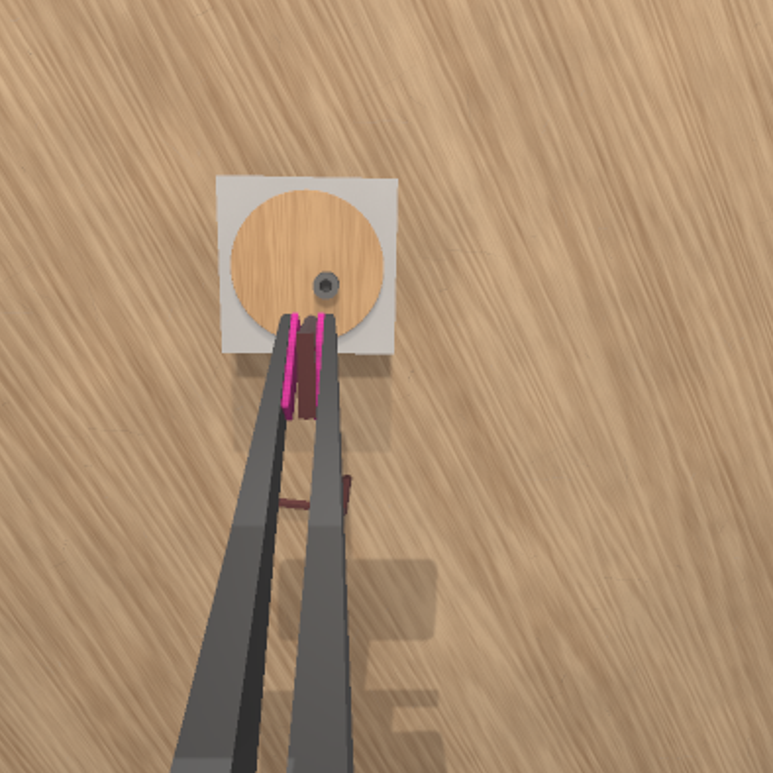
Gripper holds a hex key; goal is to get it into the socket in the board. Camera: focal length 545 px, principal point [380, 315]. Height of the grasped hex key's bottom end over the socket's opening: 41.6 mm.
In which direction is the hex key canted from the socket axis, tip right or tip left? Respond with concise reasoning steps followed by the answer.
Tip at [311, 321]
30 mm back along its center line: [308, 333]
If it were straight, that would be at [300, 344]
The difference has a component of 7.6 px right
At about 4.02 px/mm, that's 7.6 / 4.02 = 1.9 mm
Its back end leans asin(1.9 / 30) = 4° that way, so its tip points left
Final answer: left

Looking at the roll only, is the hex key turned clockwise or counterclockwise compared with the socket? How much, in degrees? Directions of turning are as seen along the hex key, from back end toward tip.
Can't tell exactly from this view: somewhere between 15° clockwise and 23° counterclockwise. A closer look or another angle would help.

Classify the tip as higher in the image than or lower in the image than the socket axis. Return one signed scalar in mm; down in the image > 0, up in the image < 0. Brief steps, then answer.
Tip at [311, 321], socket at [325, 286]
Gap along the axis ≈ 41.6 mm
Pushed straight in, it lands at [320, 300]
Its miss has a component of 14.6 px down in the image
Scale that way ≈ 2.62 px/mm
Offset = 14.6 / 2.62 = 5.6 mm
Final answer: 5.6

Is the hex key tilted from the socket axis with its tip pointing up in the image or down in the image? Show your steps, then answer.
Tip at [311, 321]
30 mm back along its center line: [308, 333]
If it were straight, that would be at [300, 344]
The difference has a component of 10.9 px up in the image
At about 3.91 px/mm, that's 10.9 / 3.91 = 2.8 mm
Its back end leans asin(2.8 / 30) = 5° that way, so its tip points down in the image
Final answer: down

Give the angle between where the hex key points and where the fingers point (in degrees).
51°
